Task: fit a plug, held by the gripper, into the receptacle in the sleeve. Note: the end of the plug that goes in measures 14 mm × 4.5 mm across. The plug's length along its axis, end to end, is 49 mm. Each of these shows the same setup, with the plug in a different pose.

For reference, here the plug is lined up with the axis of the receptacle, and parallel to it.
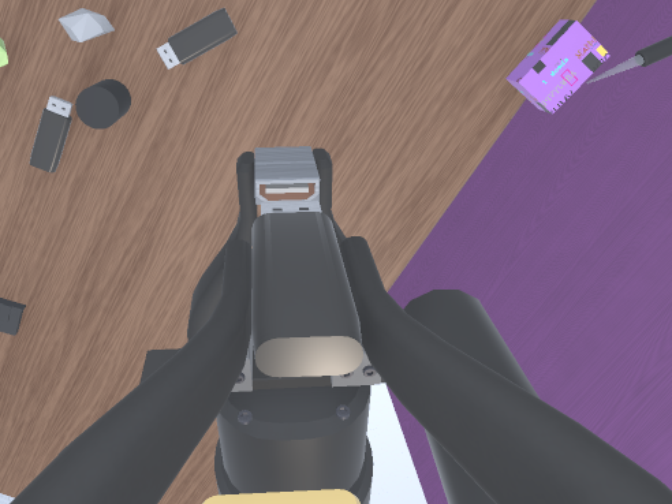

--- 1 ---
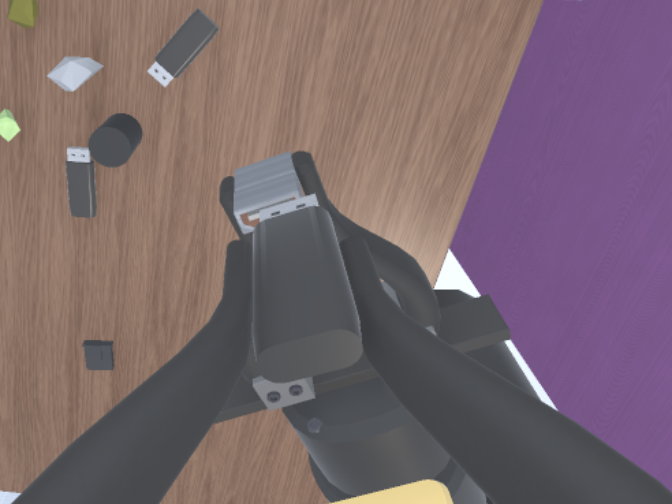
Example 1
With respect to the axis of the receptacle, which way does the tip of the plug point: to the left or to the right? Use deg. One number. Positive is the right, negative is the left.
+0.7
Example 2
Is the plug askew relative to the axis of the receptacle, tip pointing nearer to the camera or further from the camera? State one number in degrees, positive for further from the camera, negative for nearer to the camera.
+3.4
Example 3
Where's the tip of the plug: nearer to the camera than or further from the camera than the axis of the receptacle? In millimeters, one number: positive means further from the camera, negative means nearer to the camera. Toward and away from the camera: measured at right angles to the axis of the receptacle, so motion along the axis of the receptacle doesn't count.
-1.0
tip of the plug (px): (289, 209)
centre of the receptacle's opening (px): (270, 213)
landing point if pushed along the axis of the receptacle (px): (289, 207)

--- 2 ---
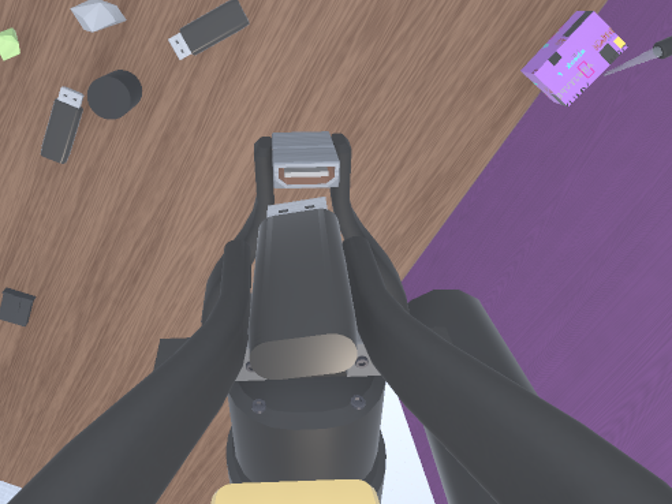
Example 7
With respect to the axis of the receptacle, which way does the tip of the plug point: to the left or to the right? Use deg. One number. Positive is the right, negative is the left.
+2.7
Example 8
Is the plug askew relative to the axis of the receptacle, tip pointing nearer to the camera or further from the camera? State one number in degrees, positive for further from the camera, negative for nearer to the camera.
+0.5
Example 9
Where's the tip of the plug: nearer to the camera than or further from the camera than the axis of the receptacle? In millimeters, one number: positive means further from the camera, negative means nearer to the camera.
+3.8
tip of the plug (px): (297, 208)
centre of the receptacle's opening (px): (306, 175)
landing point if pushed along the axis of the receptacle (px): (295, 191)

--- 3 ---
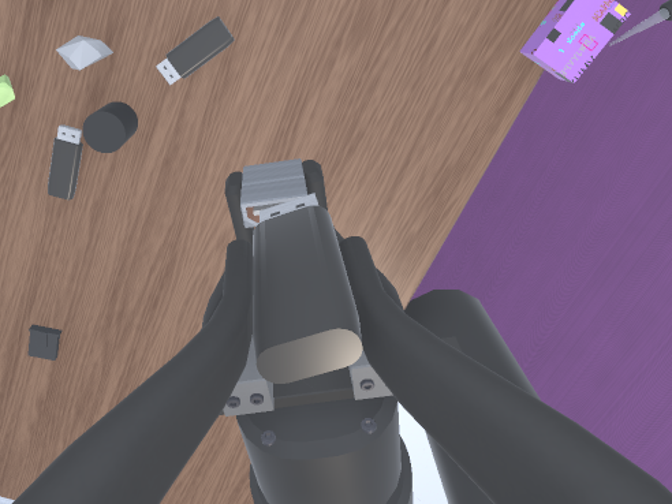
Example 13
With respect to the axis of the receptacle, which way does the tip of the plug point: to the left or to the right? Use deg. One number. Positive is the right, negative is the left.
-0.8
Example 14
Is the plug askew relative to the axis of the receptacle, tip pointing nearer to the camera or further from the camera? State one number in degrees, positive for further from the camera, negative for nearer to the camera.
+0.4
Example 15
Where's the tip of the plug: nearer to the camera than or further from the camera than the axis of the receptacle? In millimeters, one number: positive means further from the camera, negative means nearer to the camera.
-2.0
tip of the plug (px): (289, 209)
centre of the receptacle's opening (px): (275, 212)
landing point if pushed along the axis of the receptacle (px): (289, 203)

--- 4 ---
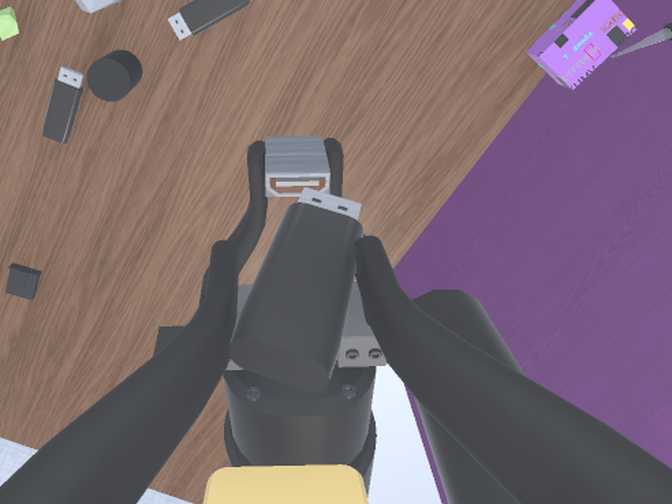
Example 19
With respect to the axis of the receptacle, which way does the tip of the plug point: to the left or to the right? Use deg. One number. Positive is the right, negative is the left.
+15.9
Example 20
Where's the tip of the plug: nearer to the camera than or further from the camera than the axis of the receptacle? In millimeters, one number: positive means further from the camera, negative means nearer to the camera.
-0.5
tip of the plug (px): (330, 202)
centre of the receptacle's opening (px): (297, 185)
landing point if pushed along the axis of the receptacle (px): (326, 179)

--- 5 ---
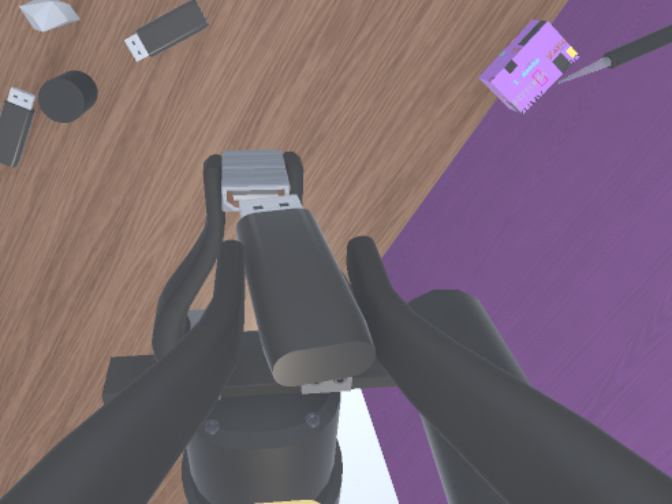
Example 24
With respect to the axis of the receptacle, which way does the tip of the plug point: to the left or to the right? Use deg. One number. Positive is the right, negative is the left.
-6.6
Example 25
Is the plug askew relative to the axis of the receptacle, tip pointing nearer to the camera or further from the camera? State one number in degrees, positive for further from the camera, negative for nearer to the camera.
-3.6
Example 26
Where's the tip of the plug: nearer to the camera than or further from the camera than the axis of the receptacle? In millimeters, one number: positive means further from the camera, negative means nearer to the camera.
-0.1
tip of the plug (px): (267, 204)
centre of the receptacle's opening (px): (255, 198)
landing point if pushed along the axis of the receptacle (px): (266, 196)

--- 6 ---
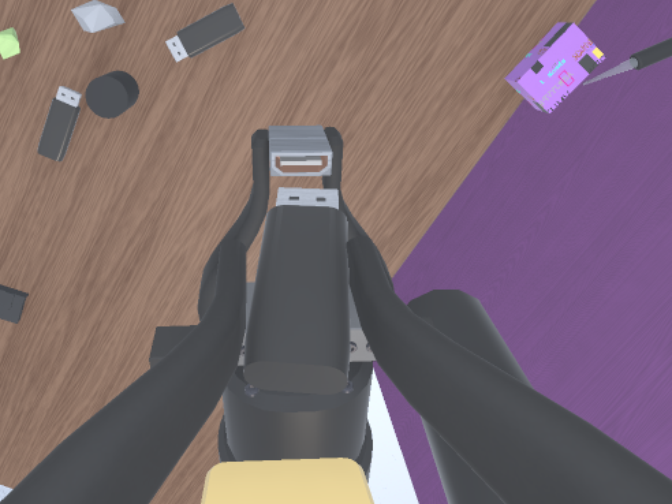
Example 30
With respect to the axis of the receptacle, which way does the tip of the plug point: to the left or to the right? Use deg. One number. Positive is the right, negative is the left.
+10.0
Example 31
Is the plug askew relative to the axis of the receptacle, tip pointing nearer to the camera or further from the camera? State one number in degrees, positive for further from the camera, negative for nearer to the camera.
-9.8
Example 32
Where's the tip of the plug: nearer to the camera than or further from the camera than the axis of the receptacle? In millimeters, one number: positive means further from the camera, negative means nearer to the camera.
0.0
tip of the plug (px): (308, 195)
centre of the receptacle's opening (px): (301, 164)
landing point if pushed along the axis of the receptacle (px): (301, 164)

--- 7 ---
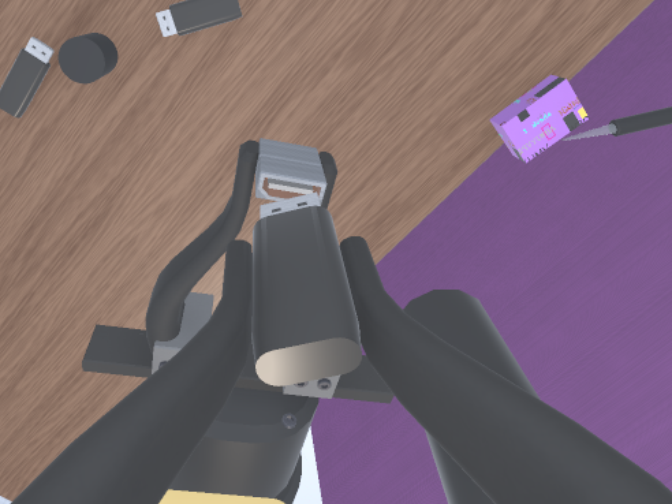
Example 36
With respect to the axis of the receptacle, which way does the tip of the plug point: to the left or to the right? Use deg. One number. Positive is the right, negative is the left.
+0.3
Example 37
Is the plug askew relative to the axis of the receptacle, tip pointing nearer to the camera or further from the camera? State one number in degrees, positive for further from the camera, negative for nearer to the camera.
-1.4
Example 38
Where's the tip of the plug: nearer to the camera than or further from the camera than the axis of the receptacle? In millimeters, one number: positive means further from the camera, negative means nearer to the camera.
+1.8
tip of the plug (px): (290, 206)
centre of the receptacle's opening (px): (291, 190)
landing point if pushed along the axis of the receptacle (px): (289, 197)
